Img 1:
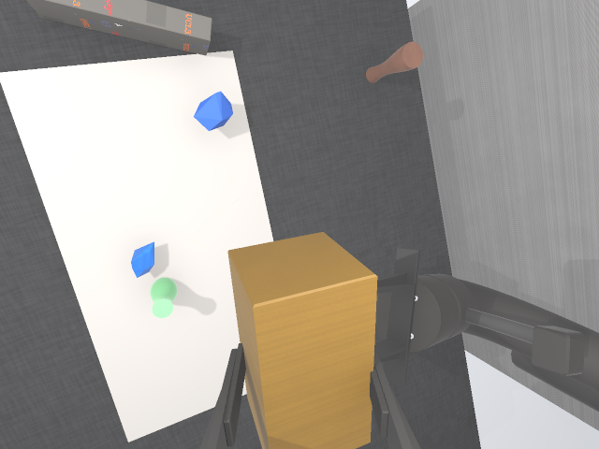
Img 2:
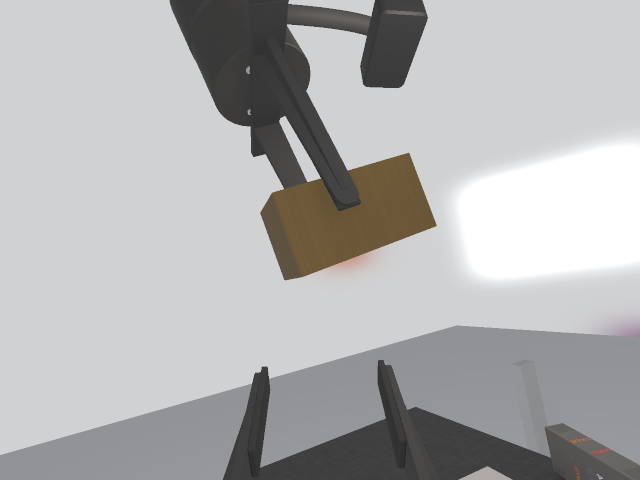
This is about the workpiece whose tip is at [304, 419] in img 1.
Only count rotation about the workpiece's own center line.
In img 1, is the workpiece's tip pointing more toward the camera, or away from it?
Away

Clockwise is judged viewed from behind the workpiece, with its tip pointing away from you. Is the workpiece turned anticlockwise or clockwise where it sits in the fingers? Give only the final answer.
Anticlockwise
